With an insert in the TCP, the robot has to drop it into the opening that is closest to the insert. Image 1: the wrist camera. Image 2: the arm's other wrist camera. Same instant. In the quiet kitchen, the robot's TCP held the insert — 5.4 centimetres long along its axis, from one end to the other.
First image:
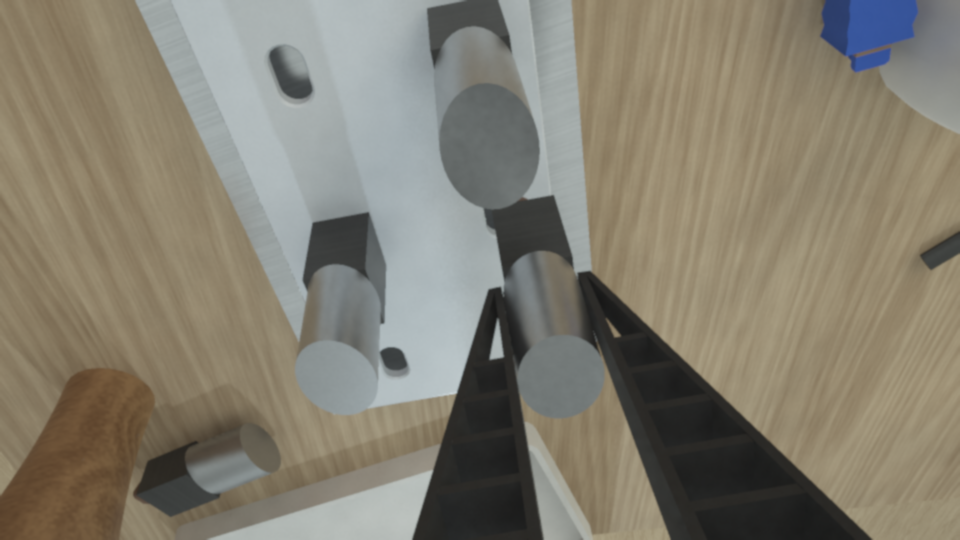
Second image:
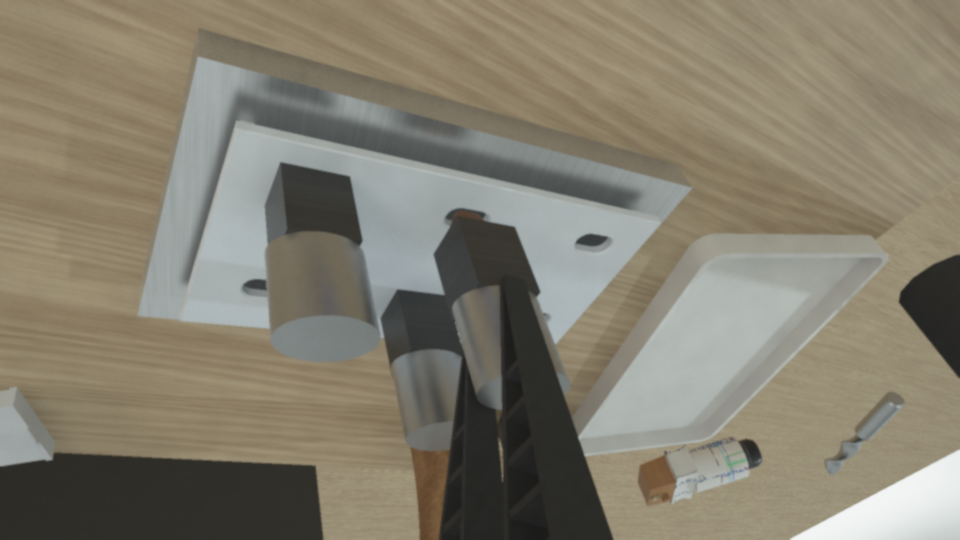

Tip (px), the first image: (521, 209)
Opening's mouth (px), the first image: (499, 216)
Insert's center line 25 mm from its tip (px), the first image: (537, 276)
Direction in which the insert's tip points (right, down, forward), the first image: [-0.08, -0.63, 0.77]
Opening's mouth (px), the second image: (467, 220)
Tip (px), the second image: (466, 217)
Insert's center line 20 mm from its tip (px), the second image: (485, 273)
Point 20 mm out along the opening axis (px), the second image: (485, 274)
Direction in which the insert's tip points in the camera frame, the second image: [-0.25, -0.75, 0.62]
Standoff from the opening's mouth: 5.2 mm
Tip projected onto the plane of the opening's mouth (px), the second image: (461, 203)
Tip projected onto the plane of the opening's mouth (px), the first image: (519, 197)
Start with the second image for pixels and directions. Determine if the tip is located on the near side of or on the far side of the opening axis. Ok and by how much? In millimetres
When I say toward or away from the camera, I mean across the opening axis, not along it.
7.1 mm to the near side
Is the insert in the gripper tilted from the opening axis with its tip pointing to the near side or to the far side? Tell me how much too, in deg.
0.2° to the near side
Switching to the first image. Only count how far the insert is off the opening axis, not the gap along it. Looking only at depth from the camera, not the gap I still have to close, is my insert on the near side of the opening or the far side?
It's on the near side.
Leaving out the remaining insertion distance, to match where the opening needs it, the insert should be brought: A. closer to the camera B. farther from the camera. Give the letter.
B
